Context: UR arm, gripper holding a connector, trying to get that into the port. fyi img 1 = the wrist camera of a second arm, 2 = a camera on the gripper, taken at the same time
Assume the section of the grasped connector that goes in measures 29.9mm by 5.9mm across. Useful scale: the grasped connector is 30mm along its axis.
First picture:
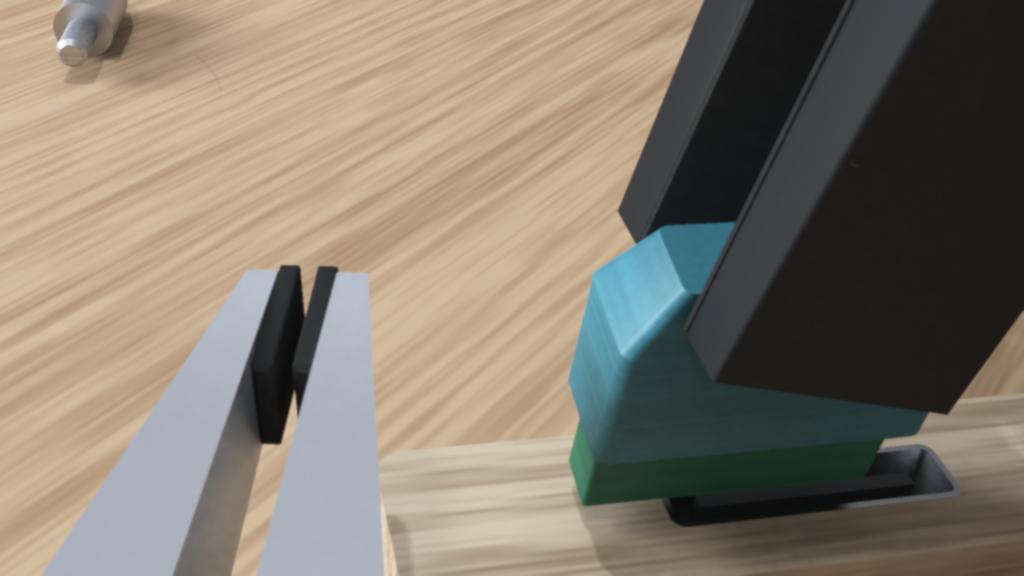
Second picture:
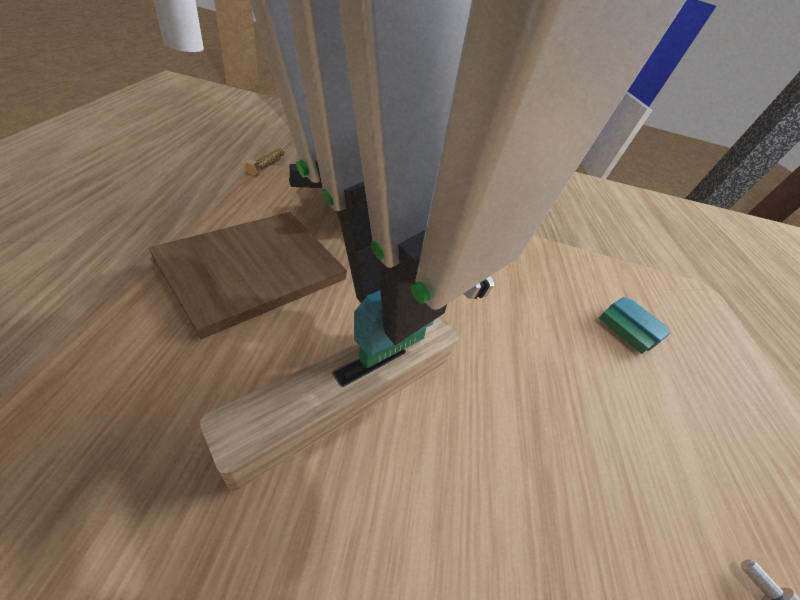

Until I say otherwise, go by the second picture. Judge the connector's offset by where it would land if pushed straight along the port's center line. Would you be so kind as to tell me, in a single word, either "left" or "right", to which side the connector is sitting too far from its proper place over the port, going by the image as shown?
right
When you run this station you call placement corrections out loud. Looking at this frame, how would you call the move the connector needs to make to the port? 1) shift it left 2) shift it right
1
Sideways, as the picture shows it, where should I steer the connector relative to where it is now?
Further left
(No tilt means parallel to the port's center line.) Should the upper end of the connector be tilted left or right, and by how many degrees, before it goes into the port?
Right, 7 degrees
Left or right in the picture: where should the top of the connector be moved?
Right
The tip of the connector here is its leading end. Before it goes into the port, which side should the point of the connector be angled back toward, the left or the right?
It should be angled back toward the left.
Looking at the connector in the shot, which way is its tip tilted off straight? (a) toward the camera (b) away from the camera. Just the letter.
a
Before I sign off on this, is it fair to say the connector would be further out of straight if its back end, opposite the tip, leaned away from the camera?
Yes
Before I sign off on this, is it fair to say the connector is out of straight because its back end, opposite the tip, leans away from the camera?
Yes
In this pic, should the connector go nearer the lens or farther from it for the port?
Nearer
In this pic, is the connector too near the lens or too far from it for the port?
Too far
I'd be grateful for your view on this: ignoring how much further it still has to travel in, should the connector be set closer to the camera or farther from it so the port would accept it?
closer
